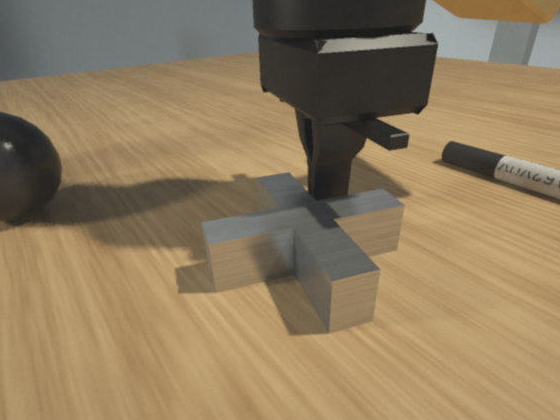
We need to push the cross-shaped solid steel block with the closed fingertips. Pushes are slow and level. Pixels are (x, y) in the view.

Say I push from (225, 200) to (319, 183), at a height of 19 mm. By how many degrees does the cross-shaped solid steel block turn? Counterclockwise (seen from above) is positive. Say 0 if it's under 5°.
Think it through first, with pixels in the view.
In the view, it goes mostly right.
The center of mass is at (305, 237). Projected to the push's height, it's at (305, 226).
The push's line passes above the center of mass.
Pushing right, above the center of mass, turns it clockwise.
Answer: -41
